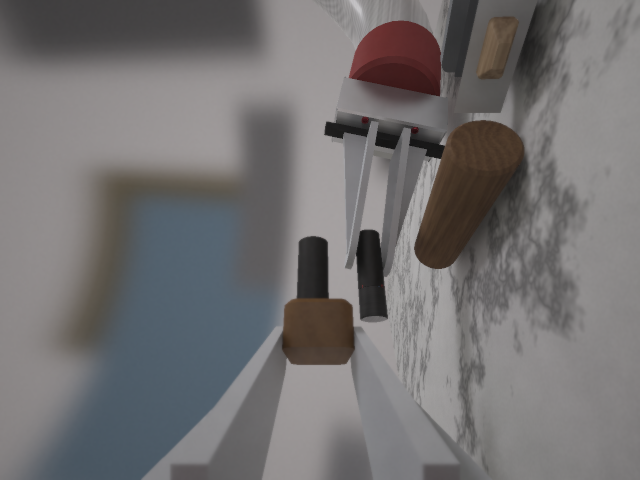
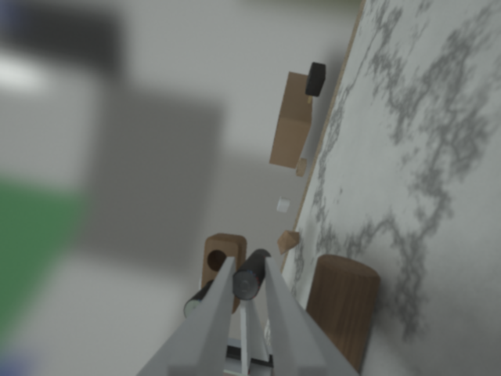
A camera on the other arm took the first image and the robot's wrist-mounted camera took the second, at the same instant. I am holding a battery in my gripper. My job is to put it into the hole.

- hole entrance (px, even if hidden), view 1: (313, 320)
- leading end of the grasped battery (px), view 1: (374, 319)
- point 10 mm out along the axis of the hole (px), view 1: (313, 300)
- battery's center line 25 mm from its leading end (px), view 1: (370, 274)
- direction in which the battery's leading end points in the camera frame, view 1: [0.00, 0.88, -0.48]
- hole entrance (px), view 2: (217, 260)
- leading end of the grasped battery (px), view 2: (261, 259)
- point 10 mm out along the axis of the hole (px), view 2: (212, 264)
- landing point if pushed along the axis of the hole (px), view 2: (261, 258)
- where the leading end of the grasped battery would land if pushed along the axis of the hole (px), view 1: (374, 322)
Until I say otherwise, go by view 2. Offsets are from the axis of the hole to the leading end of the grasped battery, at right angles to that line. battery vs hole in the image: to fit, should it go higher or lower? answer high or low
low
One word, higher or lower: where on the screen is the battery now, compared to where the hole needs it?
higher
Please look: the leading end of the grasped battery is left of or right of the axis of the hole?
right
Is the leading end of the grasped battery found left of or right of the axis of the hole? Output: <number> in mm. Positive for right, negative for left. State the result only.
31.5
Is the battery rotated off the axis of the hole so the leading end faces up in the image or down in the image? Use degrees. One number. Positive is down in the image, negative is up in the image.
0.0
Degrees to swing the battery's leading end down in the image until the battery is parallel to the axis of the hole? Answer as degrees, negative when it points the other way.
0.0
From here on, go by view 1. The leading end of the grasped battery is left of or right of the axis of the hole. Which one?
right
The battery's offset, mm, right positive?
30.6 mm
